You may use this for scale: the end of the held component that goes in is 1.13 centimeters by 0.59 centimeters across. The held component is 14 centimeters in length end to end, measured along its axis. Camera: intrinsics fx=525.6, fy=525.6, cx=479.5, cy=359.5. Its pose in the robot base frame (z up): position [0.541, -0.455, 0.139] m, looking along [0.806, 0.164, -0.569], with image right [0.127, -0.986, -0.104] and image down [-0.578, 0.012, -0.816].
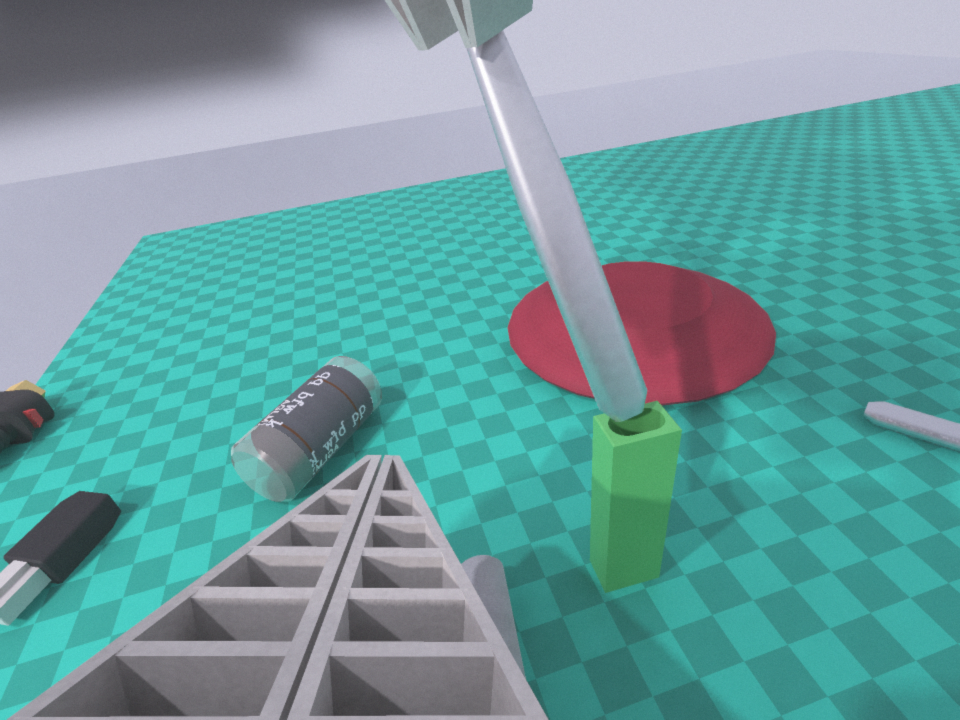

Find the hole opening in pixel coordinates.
[636, 421]

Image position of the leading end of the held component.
[628, 414]

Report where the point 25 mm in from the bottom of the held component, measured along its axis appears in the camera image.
[589, 312]

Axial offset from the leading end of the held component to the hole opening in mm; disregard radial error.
2.9 mm

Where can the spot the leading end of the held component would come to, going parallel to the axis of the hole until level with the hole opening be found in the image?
[628, 424]

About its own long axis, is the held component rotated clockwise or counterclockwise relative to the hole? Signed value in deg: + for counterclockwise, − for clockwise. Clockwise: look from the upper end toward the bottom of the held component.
-2

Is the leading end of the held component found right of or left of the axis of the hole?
left

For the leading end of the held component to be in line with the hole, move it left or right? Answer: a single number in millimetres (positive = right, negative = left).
1.8

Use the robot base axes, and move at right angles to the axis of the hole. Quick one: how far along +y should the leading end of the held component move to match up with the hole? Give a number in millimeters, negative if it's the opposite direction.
-2.0

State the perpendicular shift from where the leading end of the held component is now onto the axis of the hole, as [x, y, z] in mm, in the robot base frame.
[1.1, -2.0, 0.0]

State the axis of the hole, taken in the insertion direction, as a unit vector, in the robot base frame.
[0.00, 0.00, -1.00]

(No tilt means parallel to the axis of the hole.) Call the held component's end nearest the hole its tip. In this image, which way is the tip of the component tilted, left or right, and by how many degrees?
Right, 23 degrees

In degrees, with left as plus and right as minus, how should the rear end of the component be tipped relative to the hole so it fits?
-23°

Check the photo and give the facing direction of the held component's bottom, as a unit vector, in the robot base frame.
[-0.28, -0.34, -0.90]

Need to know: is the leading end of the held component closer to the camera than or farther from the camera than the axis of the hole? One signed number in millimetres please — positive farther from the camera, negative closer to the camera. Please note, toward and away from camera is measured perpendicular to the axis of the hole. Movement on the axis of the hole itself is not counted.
-1.4

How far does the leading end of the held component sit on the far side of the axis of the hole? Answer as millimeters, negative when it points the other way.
-1.4

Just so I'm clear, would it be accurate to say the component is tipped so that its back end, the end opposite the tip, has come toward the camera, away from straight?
No
